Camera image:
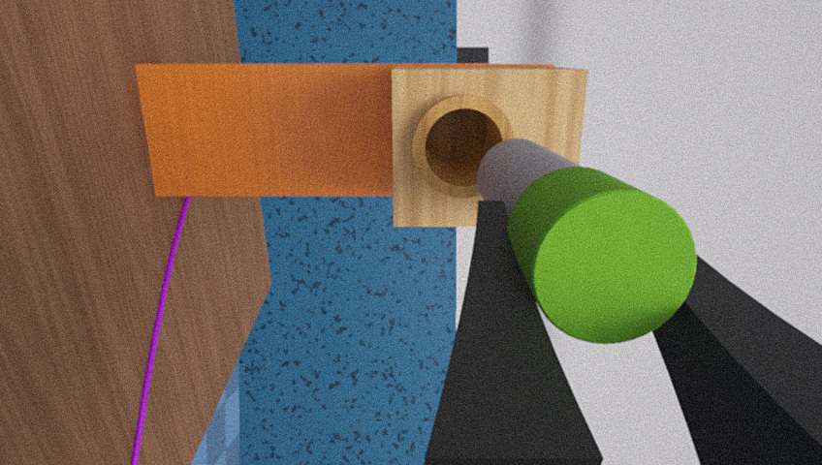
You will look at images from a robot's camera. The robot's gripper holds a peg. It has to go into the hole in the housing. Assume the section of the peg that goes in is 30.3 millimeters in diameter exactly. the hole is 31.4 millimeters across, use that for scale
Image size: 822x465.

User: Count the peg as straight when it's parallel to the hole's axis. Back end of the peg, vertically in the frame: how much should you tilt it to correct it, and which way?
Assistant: 2°, down
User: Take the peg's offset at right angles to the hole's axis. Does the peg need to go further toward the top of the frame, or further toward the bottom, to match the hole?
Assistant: Further toward the top
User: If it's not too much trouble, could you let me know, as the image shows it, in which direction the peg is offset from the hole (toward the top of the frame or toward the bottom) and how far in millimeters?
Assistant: Toward the bottom of the frame, 9.8 mm
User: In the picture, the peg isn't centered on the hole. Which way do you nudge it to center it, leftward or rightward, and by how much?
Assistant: Leftward, 19.6 mm
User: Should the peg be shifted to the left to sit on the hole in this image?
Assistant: Yes
